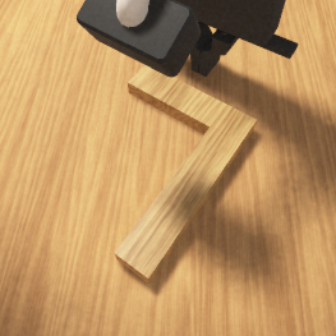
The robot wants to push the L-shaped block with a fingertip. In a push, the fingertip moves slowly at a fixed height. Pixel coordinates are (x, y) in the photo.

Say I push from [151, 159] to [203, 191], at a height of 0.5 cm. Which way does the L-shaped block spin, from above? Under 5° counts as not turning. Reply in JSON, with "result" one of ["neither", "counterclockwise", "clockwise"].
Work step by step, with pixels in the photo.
In the photo, it goes mostly right.
The center of mass is at [186, 149].
The push's line passes below the center of mass.
Pushing right, below the center of mass, turns it counterclockwise.
Answer: {"result": "counterclockwise"}
